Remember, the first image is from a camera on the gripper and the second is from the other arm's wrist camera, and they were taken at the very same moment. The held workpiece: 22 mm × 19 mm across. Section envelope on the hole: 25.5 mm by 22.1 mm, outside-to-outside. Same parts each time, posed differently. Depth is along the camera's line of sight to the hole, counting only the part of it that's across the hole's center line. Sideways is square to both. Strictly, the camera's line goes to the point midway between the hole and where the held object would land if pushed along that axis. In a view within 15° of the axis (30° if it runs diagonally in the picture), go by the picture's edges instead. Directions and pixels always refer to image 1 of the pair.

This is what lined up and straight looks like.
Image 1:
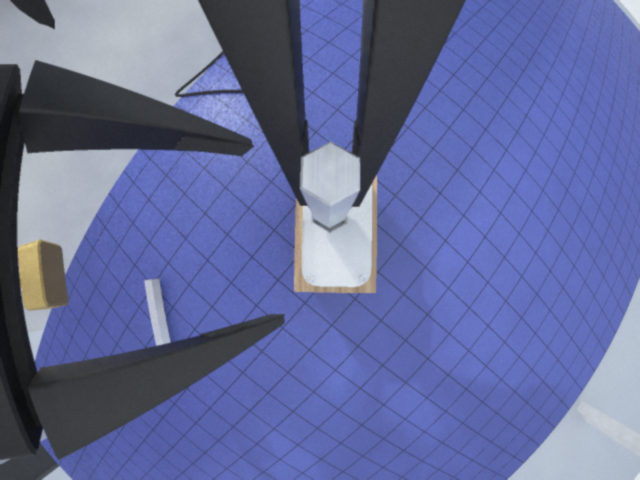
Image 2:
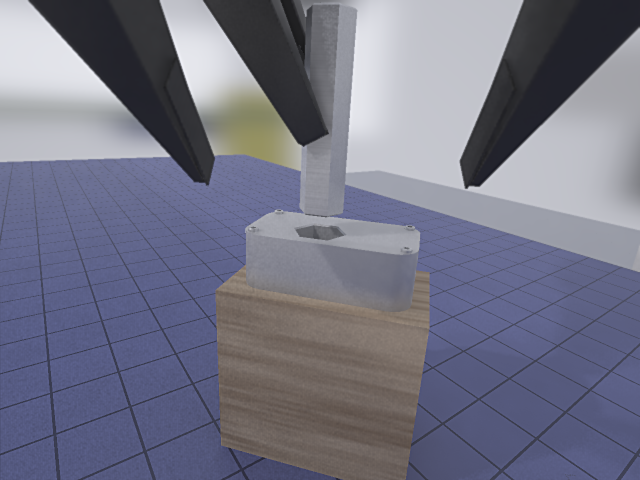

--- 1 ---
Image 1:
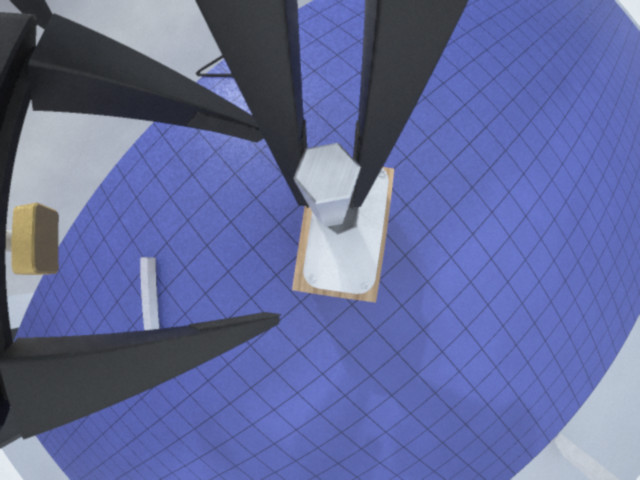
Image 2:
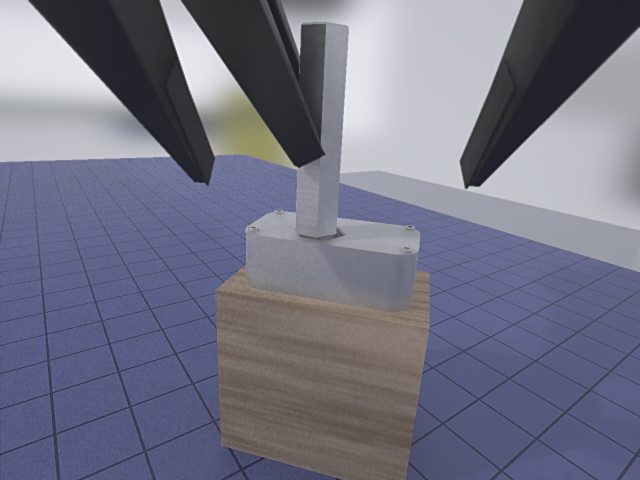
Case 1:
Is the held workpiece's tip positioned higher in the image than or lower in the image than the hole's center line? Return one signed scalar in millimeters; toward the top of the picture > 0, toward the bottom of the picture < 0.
1.6

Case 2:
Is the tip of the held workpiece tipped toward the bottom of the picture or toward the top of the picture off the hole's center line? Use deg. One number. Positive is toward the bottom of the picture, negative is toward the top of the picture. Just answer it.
0
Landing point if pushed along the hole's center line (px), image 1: (330, 211)

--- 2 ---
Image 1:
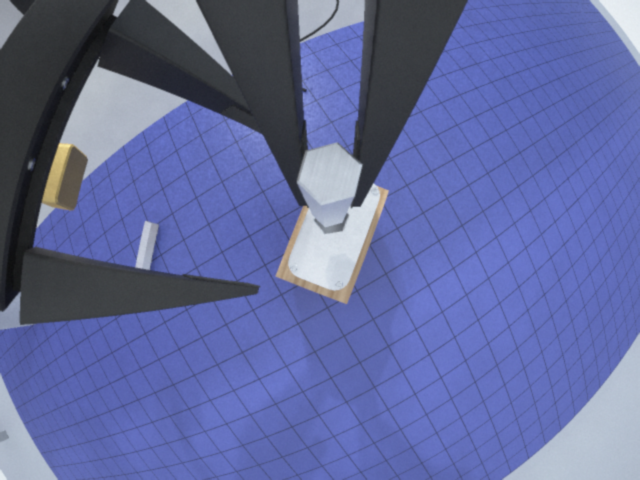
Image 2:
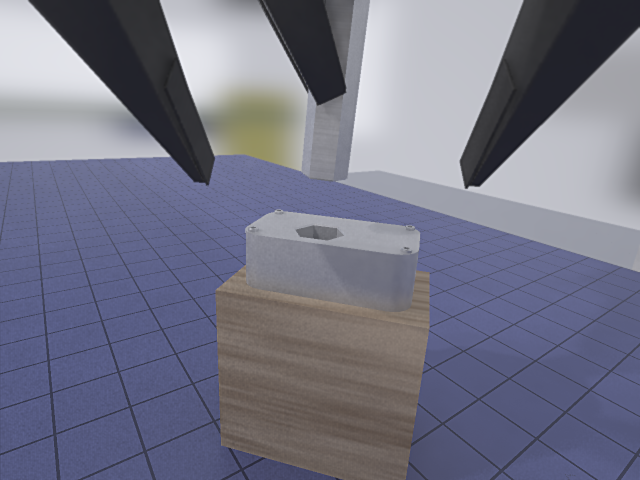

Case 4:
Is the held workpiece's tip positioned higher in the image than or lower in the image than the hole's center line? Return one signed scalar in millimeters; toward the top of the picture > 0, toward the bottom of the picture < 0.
-0.3

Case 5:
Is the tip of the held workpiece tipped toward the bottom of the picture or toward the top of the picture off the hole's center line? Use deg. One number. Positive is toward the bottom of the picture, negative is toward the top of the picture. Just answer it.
-3
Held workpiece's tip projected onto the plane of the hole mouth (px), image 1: (328, 217)

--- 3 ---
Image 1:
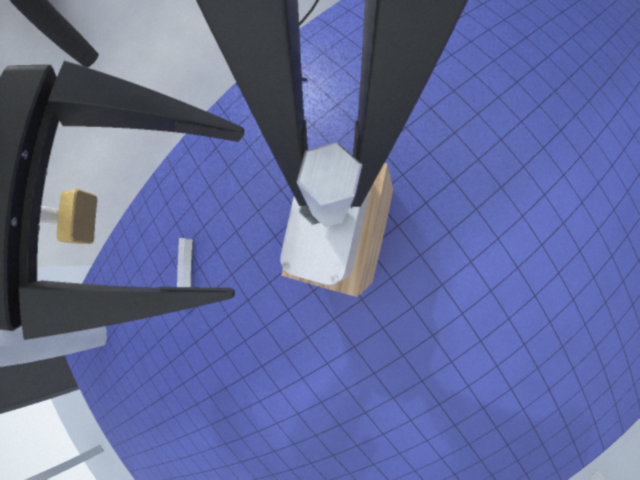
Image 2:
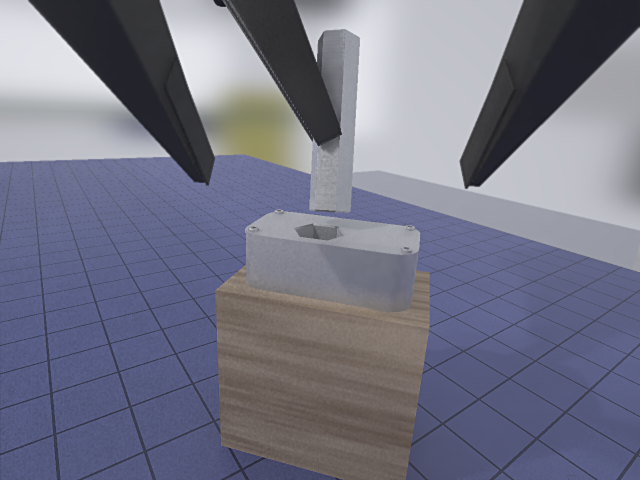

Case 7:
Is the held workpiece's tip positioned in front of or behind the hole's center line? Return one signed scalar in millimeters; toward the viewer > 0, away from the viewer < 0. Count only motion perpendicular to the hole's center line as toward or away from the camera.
11.4

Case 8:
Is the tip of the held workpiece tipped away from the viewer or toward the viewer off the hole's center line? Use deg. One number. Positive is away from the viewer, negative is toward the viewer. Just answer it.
14
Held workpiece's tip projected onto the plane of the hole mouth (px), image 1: (332, 211)

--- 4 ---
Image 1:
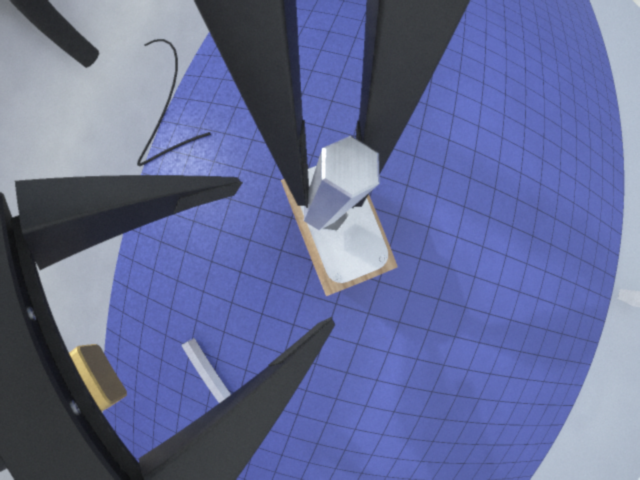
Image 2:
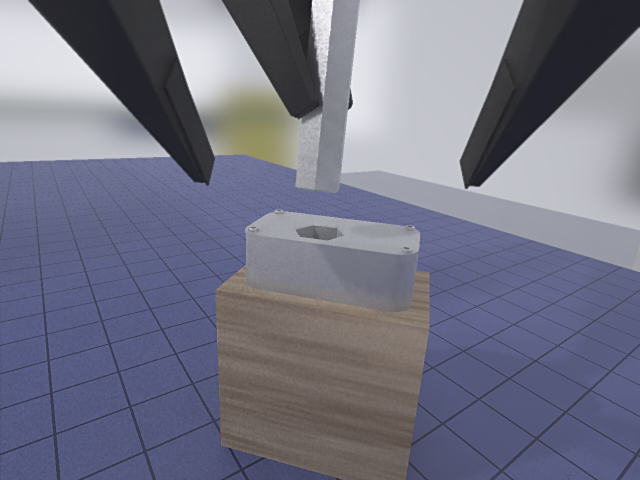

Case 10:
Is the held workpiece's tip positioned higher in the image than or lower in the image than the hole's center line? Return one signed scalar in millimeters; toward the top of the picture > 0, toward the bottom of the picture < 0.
-2.6

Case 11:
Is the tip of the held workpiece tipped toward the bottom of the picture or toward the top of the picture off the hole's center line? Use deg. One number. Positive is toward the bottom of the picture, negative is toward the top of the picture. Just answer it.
3
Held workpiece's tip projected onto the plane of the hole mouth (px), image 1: (320, 217)

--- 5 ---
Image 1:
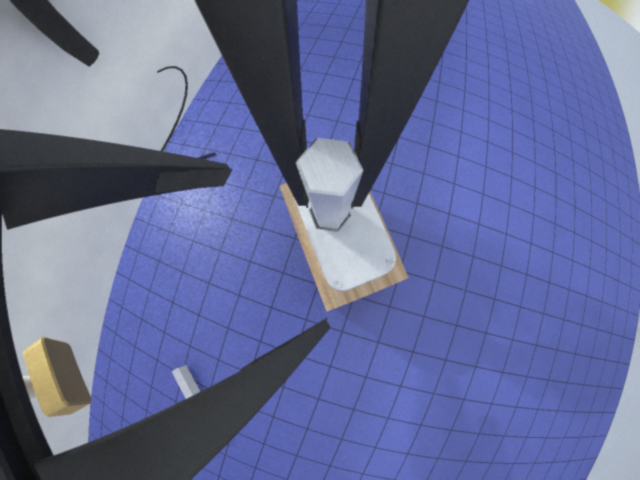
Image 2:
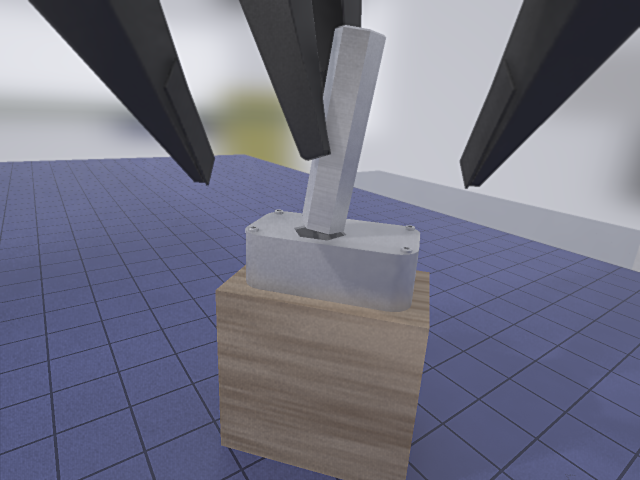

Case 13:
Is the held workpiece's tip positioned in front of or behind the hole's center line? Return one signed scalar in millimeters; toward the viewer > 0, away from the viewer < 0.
0.9

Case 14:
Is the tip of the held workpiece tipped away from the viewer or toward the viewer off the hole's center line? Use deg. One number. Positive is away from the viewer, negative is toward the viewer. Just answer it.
8
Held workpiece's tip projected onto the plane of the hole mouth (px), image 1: (330, 213)
